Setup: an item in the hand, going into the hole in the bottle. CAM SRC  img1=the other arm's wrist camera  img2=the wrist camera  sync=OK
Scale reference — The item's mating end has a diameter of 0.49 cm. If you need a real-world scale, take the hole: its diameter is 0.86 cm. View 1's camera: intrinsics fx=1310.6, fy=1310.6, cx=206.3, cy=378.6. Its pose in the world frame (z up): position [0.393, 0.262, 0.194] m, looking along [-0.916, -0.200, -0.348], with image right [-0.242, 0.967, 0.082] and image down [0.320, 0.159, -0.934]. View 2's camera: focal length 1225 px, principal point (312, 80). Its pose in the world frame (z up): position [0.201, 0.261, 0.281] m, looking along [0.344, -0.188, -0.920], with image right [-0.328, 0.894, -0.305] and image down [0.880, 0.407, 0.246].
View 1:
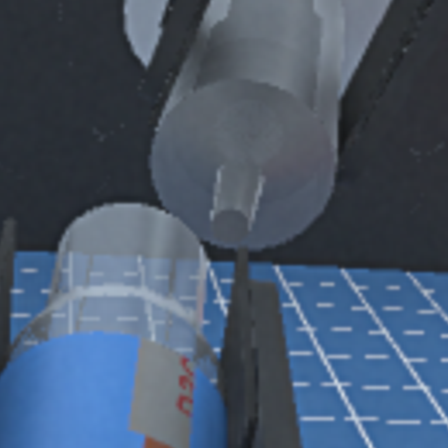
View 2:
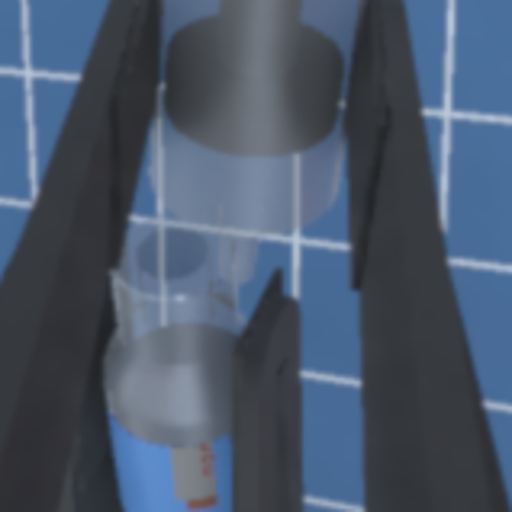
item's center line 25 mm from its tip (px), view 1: (250, 123)
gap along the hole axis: 3.1 mm

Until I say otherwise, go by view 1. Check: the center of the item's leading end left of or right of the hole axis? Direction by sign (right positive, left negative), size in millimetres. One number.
9.2
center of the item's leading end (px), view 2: (235, 271)
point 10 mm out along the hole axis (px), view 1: (140, 206)
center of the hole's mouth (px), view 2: (173, 252)

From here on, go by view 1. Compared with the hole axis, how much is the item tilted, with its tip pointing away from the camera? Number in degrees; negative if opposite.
-6.1

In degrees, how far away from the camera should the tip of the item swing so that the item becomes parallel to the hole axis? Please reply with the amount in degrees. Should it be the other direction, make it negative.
6.1
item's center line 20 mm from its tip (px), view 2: (249, 124)
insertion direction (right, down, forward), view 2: [0.00, 0.80, 0.60]
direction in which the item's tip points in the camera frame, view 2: [-0.10, 0.84, 0.53]
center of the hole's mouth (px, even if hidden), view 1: (132, 263)
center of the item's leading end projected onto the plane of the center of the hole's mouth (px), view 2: (236, 291)
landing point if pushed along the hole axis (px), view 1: (229, 244)

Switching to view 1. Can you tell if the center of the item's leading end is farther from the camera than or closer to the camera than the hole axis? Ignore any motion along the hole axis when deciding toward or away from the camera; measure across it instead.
closer
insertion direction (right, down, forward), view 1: [-0.04, 0.65, -0.75]
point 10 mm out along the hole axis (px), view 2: (167, 189)
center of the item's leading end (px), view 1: (230, 226)

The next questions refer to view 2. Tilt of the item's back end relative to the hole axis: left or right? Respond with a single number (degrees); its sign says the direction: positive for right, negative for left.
6.4

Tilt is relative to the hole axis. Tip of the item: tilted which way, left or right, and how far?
6.4° to the left
